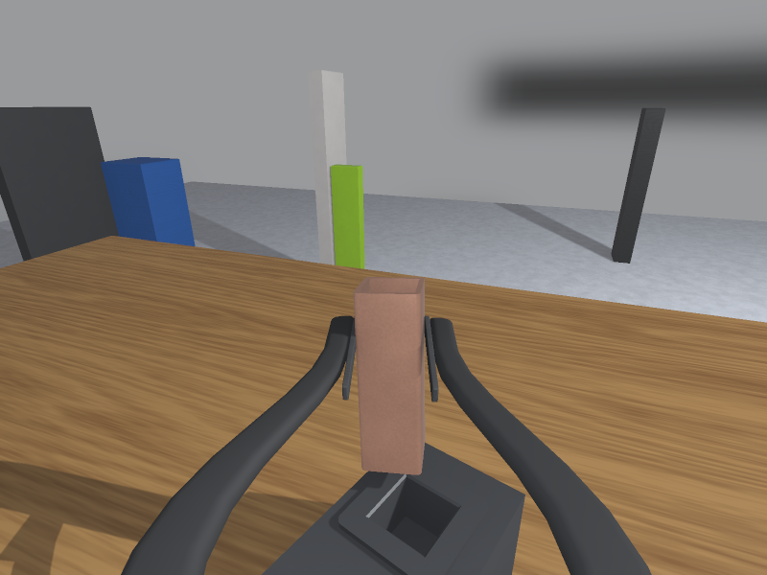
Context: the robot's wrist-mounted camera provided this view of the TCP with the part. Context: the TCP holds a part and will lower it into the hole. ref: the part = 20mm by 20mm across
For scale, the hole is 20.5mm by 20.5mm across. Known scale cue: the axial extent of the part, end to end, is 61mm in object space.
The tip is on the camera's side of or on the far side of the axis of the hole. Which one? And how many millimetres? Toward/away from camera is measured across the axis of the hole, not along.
17 mm to the far side
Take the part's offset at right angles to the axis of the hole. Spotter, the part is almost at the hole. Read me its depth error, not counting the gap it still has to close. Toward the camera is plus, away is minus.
-17 mm
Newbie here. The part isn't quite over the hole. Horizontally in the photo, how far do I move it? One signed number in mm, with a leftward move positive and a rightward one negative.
-7 mm
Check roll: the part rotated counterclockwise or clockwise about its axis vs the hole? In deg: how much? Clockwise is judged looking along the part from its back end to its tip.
28.8 degrees counterclockwise
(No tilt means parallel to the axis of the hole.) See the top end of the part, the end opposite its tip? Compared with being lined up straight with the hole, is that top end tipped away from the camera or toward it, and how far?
Away from the camera, 7.8 degrees.
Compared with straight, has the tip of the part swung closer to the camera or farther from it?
closer
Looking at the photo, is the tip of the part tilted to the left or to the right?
To the right.
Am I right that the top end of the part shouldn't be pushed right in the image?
No
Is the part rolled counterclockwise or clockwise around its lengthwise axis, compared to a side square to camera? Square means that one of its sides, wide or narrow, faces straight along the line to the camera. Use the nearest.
Clockwise
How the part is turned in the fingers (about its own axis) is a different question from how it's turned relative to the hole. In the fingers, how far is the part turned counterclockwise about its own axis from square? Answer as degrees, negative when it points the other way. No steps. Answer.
-7.7
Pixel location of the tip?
(394, 453)
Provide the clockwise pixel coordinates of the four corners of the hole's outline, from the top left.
(406, 475), (458, 505), (424, 554), (368, 516)
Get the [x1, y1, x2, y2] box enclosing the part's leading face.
[360, 434, 425, 475]
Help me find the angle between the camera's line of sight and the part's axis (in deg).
53.8
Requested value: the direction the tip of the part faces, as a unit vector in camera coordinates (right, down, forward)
[0.03, 0.96, 0.26]
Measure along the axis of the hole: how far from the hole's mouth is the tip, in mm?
6 mm
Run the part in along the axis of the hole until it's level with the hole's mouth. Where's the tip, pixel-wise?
(394, 467)
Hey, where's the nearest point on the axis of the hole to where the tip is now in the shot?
(414, 496)
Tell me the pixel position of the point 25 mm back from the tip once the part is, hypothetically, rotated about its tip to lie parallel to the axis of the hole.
(395, 394)
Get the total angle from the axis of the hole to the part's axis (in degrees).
8.0
